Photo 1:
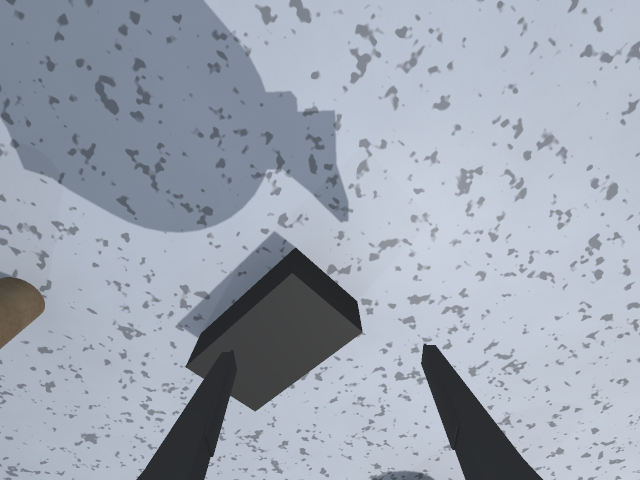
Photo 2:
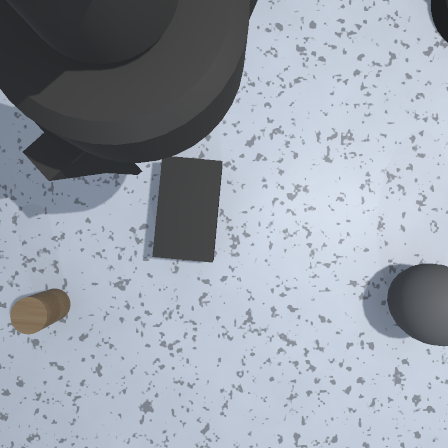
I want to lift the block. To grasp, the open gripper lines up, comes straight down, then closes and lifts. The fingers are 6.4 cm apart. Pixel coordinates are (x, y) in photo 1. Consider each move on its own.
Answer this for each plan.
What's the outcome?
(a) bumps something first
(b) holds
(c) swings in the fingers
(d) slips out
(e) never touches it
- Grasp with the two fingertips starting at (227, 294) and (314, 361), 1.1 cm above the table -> b
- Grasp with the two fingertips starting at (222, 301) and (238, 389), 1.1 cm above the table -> d
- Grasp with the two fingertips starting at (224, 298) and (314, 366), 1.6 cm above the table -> b
